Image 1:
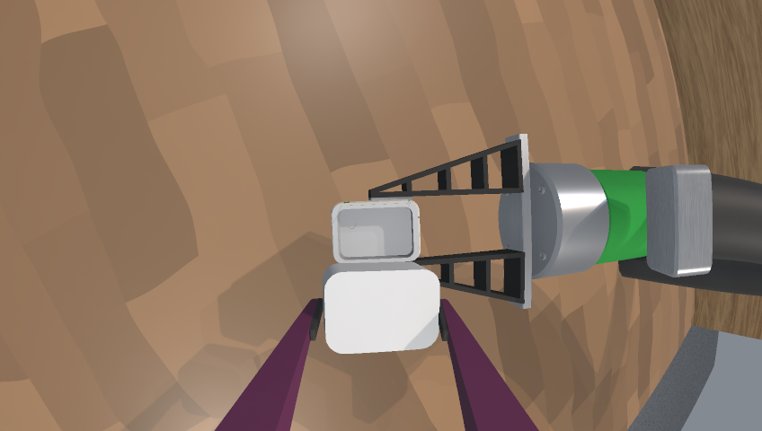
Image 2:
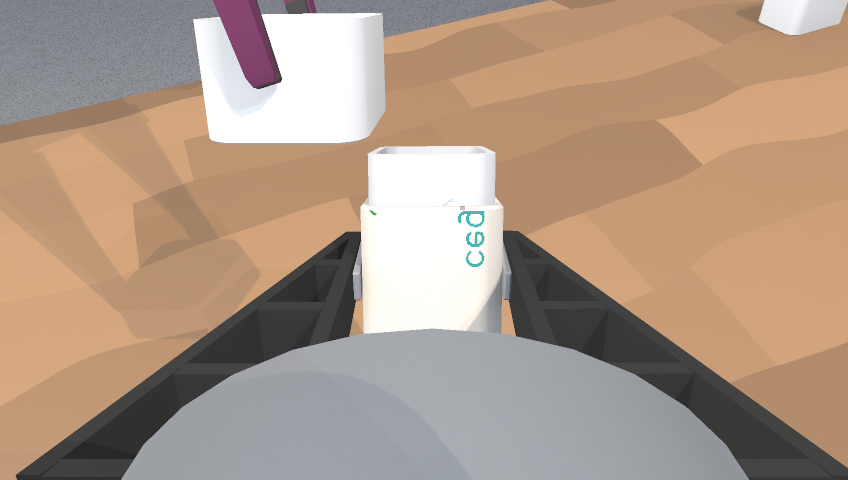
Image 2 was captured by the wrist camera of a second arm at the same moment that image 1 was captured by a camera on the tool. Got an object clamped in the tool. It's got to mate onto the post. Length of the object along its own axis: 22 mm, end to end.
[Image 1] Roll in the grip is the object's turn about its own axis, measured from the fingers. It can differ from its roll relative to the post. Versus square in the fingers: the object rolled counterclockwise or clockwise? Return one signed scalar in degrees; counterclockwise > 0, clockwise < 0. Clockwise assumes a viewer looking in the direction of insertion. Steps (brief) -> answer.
Across its leading end, its midline runs from (322, 300) to (423, 296)
Square in the fingers, that would run from (322, 300) to (423, 296)
So it's rolled about 0°
Final answer: 0

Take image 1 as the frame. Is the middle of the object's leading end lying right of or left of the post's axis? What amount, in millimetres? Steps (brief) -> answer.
Leading end at (374, 299), post at (375, 233)
Gap along the axis ≈ 6.0 mm
Pushed straight on, it lands at (374, 295)
Its miss has a component of 1.1 px left
Scale that way ≈ 2.31 px/mm
Offset = 1.1 / 2.31 = 0.5 mm
Final answer: 0.5 mm left

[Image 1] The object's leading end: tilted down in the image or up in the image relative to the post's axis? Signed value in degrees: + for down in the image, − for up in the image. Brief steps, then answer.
Leading end at (374, 299)
20 mm back along its center line: (382, 310)
If it were straight, that would be at (373, 311)
The difference has a component of 0.3 px up in the image
At about 2.54 px/mm, that's 0.3 / 2.54 = 0.1 mm
Its back end leans asin(0.1 / 20) = 0° that way
Final answer: 0

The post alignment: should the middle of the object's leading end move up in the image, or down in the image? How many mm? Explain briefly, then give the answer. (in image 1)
Leading end at (374, 299), post at (375, 233)
Gap along the axis ≈ 6.0 mm
Pushed straight on, it lands at (374, 295)
Its miss has a component of 62.3 px down in the image
Scale that way ≈ 2.27 px/mm
Offset = 62.3 / 2.27 = 27.4 mm
Final answer: 27.4 mm up

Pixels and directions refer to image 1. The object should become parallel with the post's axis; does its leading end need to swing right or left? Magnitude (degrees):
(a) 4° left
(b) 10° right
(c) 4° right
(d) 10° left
b

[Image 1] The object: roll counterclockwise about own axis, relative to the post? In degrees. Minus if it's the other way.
-2

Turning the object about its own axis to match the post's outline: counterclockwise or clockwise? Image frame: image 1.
Counterclockwise
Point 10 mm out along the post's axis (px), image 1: (374, 235)
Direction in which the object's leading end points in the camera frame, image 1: [-0.18, -0.03, 0.98]
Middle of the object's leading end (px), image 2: (307, 122)
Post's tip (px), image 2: (431, 149)
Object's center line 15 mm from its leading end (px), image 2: (301, 52)
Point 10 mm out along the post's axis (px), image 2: (431, 103)
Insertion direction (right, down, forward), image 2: [0.01, 0.98, 0.19]
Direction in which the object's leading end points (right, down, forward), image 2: [0.01, 0.93, 0.37]
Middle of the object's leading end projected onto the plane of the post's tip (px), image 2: (308, 150)

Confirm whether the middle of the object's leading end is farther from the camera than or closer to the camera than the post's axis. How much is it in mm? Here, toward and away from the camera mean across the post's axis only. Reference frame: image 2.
4.3 mm farther

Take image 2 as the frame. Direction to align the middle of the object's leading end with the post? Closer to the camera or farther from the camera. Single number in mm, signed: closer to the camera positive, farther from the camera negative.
4.3
